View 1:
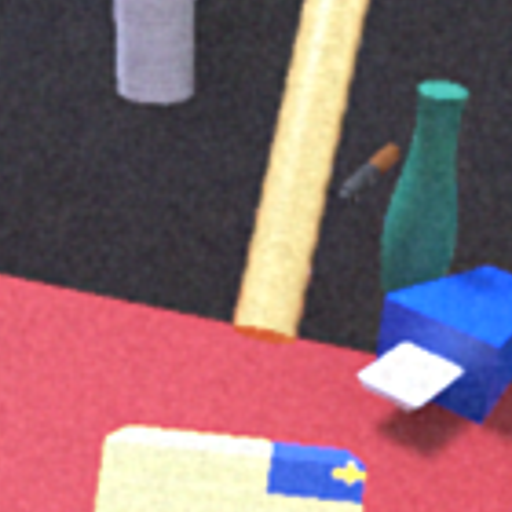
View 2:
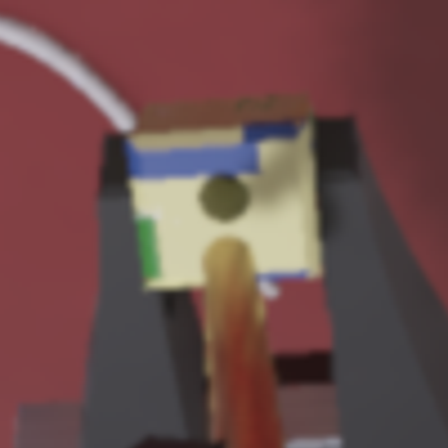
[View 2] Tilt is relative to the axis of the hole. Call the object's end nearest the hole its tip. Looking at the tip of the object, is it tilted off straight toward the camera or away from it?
Toward
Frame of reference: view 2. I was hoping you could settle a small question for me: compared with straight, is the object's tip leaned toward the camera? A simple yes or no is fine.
Yes
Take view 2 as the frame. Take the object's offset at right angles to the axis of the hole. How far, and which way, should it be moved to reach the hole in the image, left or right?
2.1 mm left
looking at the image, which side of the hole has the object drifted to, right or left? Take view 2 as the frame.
right
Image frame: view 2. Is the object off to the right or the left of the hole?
It's off to the right.
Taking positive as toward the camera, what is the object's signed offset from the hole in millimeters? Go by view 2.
-3.8 mm
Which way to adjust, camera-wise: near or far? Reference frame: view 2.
Near.
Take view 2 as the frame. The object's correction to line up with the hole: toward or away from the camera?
Toward
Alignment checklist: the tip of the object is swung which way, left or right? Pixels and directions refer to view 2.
left
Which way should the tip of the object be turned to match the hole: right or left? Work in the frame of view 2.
Right
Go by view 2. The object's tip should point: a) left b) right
b
